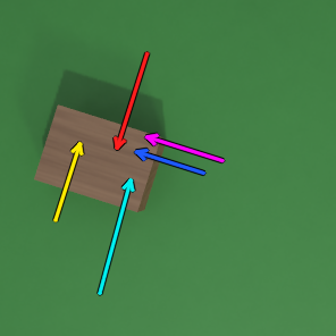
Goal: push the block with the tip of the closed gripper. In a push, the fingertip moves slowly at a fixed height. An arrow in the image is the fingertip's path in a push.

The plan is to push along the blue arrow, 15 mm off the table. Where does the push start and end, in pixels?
From (203, 173) to (136, 151)

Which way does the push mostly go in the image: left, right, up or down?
left

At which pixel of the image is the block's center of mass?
(102, 159)

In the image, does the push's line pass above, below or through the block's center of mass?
Above it

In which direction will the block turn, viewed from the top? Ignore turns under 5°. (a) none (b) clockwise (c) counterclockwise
c
